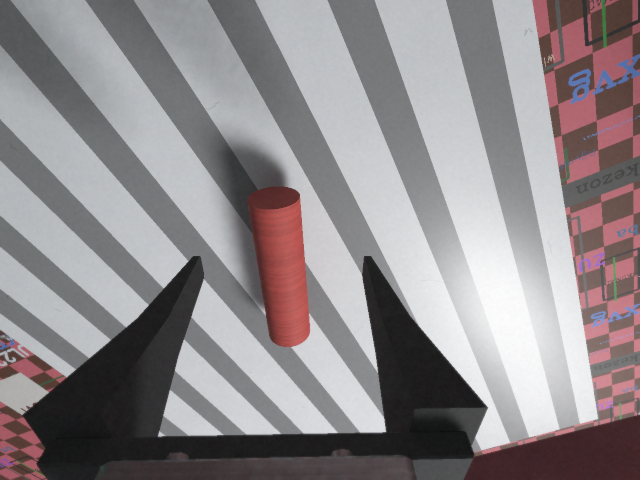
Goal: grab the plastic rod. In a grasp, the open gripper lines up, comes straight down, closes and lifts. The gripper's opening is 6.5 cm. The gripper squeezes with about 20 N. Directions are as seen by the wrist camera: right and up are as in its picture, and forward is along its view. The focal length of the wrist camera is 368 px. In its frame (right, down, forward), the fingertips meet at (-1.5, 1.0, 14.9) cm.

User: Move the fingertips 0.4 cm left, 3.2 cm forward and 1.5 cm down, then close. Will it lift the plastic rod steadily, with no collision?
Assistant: No
